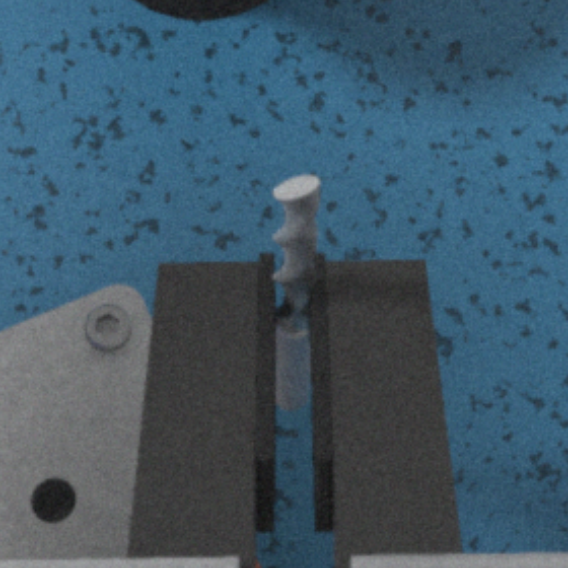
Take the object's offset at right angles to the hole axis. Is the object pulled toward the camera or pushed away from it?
pushed

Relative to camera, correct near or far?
Near

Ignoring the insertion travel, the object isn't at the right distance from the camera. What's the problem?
It's too far from the camera.

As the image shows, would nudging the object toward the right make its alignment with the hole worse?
Yes
